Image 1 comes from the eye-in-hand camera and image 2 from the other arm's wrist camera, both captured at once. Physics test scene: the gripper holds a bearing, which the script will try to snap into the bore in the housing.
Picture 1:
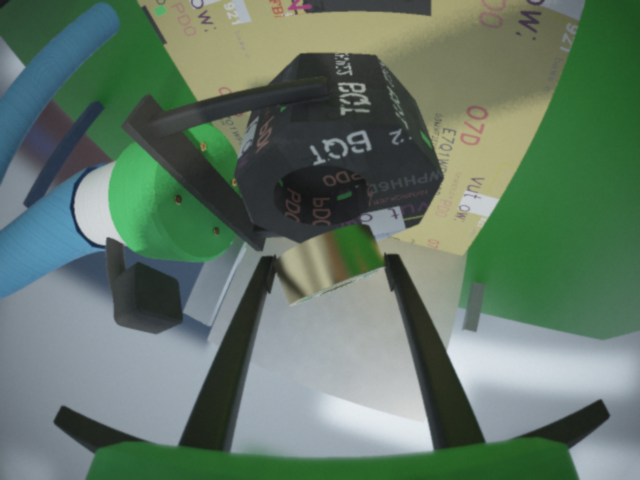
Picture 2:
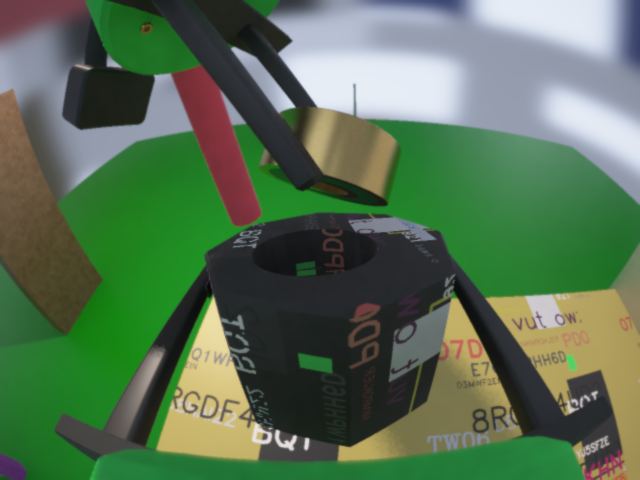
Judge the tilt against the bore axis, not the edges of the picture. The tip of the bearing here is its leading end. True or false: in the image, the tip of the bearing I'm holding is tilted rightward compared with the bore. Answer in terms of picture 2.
False
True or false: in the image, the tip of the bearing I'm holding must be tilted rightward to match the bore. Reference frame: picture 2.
True
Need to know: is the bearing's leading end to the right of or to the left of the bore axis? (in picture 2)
right
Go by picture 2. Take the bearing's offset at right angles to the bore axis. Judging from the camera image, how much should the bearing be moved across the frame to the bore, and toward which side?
3.9 mm toward the left
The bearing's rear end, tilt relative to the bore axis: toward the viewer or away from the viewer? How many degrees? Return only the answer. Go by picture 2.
away, 17.0°
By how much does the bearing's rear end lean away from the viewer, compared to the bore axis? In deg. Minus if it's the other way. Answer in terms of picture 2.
+17.0
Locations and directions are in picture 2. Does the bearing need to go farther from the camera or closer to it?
Farther from the camera, by 1.4 mm.
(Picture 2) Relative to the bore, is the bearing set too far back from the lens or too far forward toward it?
Too far forward toward the lens, 1.4 mm.
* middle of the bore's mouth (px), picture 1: [322, 199]
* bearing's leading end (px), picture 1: [322, 247]
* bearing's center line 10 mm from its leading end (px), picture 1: [332, 271]
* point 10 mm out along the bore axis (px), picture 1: [322, 220]
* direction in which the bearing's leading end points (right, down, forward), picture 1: [-0.37, -0.90, 0.22]
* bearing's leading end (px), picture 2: [323, 187]
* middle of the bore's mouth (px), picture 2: [314, 247]
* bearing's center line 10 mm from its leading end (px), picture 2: [332, 156]
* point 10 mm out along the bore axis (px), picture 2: [312, 217]
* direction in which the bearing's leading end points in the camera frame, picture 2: [-0.28, 0.96, 0.04]
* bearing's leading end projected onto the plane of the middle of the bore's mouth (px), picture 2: [326, 248]
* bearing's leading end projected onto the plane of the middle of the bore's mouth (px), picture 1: [322, 205]
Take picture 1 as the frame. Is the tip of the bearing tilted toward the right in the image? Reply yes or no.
no
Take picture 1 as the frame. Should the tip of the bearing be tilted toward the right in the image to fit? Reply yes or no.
yes
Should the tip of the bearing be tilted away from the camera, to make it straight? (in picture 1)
Yes
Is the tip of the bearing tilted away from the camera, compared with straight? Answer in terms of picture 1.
No
